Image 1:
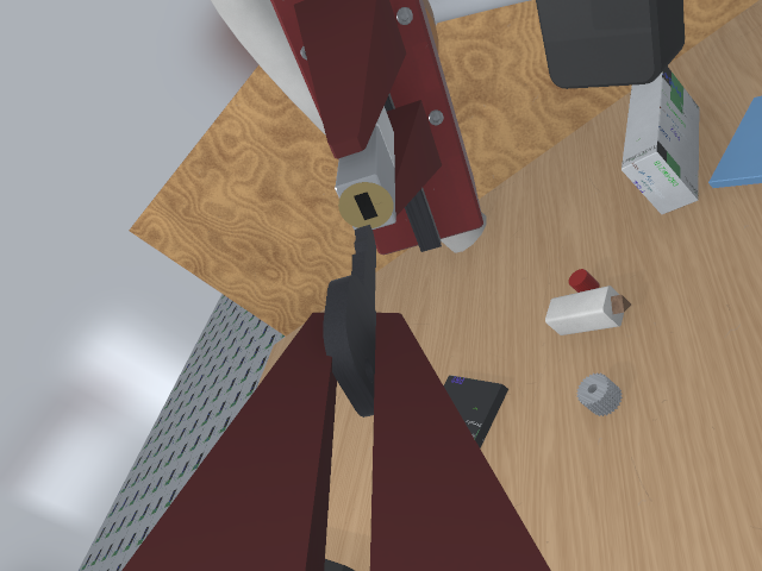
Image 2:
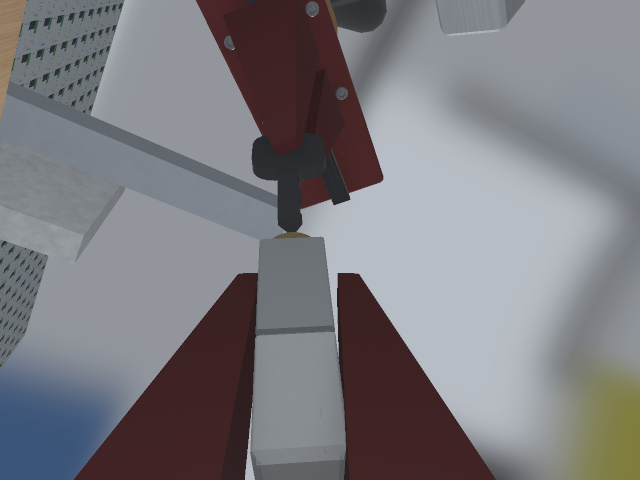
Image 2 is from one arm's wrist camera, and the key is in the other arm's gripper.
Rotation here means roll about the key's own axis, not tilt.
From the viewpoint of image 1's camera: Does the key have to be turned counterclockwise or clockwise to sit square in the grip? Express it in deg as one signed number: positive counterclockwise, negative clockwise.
-20

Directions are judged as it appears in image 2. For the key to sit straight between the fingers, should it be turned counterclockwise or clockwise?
counterclockwise
